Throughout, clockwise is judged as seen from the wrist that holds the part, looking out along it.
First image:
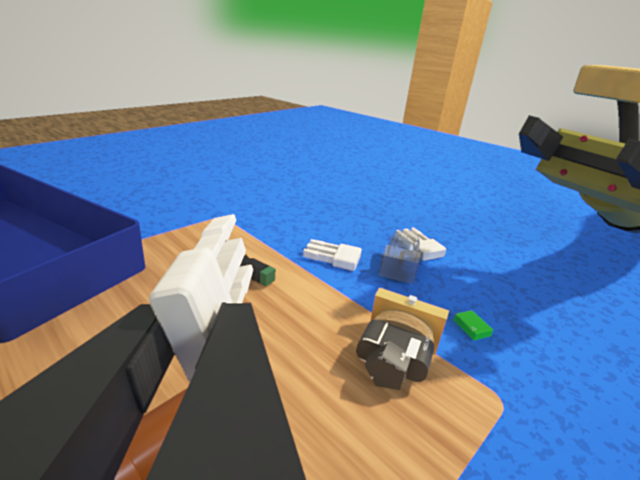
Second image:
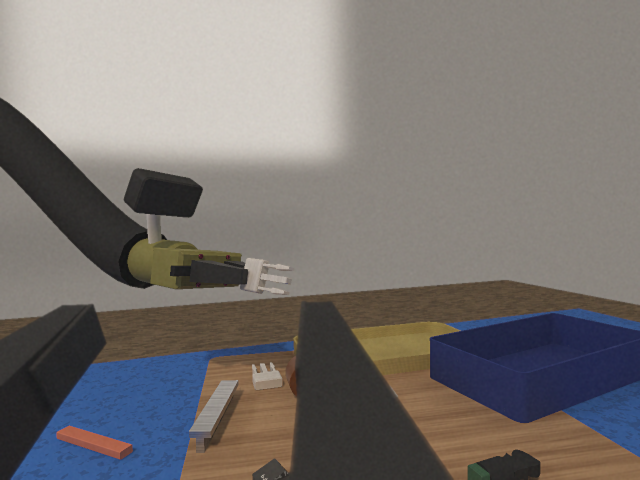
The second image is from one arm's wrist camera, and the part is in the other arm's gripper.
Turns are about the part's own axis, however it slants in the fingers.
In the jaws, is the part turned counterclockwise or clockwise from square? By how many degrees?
counterclockwise, 10.8 degrees
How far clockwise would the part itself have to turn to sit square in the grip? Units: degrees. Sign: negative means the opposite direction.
10.8
